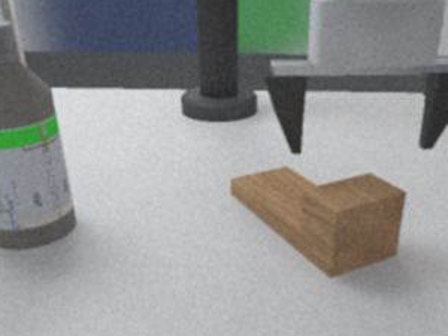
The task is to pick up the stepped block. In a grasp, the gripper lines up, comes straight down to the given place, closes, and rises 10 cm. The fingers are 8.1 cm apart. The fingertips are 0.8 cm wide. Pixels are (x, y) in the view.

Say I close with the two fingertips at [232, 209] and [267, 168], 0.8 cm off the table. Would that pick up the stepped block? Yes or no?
No
